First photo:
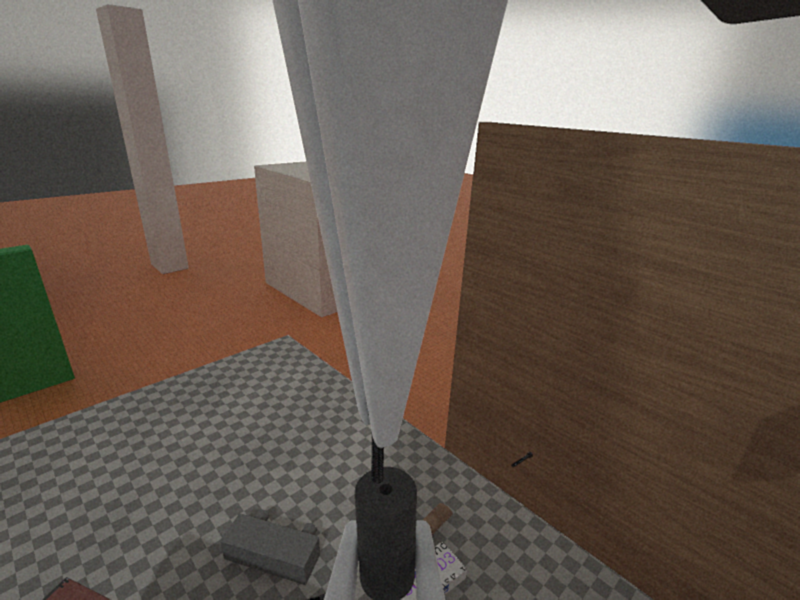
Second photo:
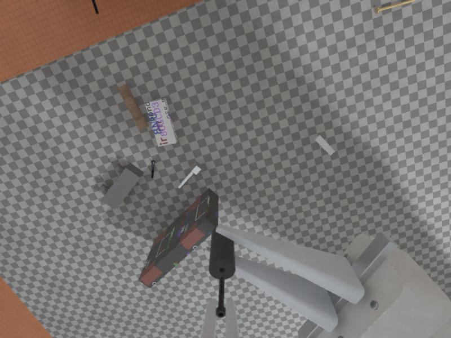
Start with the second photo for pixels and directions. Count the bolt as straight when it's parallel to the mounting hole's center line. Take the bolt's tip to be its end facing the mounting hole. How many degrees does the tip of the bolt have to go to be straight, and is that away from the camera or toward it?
2°, toward the camera

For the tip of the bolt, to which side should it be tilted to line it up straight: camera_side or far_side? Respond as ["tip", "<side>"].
["tip", "camera_side"]

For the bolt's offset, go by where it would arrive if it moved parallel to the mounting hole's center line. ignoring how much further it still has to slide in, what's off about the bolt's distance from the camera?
it's too far

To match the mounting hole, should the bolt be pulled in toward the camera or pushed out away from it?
Pulled in
